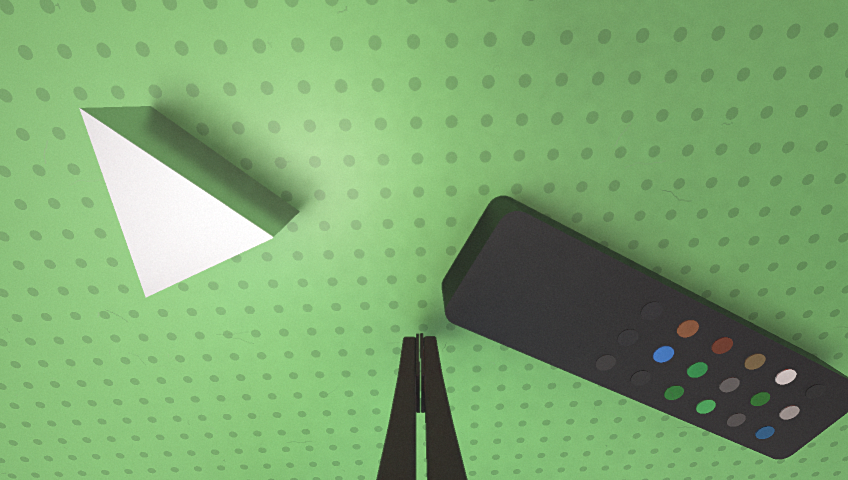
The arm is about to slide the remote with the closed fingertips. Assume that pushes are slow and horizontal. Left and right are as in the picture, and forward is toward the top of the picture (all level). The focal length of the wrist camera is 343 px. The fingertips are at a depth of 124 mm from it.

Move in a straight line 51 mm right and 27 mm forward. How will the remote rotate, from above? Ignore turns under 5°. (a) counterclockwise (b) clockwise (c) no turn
b

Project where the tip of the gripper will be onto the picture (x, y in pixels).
[571, 284]

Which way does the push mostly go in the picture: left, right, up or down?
right

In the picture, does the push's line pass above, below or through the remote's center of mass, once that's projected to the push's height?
Above it
